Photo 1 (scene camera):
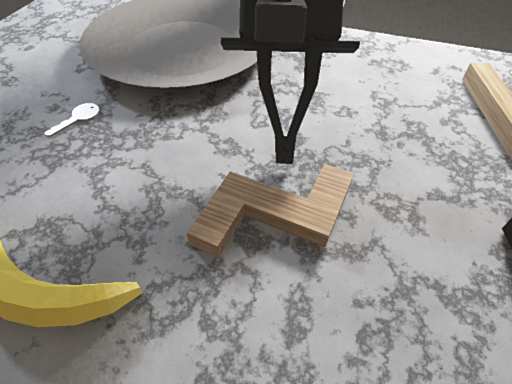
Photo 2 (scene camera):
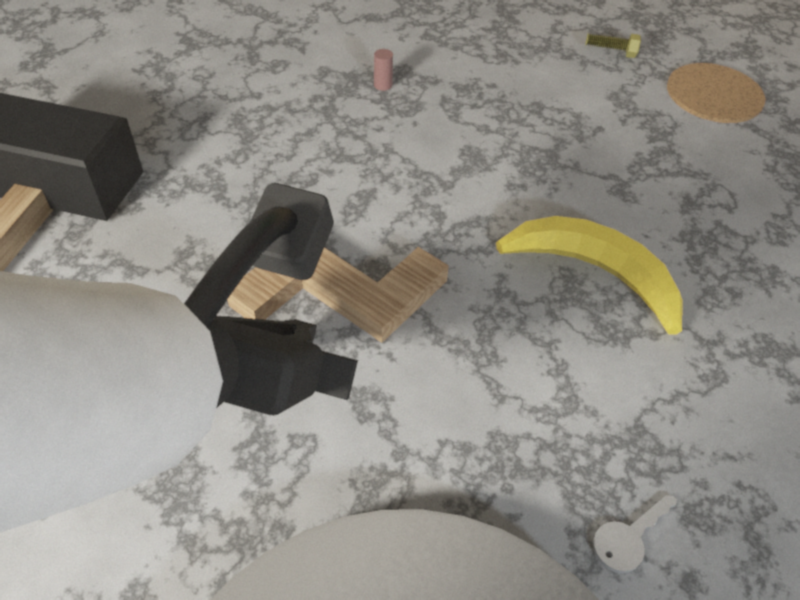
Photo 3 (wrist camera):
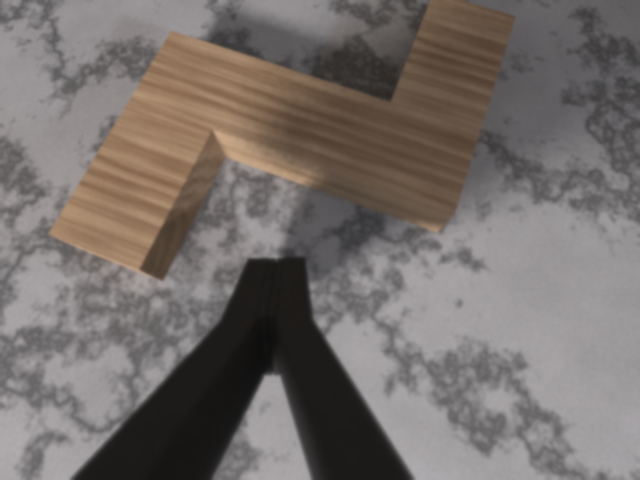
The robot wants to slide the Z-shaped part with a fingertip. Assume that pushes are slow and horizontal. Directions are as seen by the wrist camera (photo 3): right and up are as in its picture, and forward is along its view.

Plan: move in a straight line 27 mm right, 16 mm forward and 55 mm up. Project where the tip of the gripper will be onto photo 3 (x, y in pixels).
(372, 101)

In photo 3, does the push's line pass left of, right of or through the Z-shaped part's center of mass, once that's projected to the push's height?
Right of it

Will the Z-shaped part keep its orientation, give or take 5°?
No
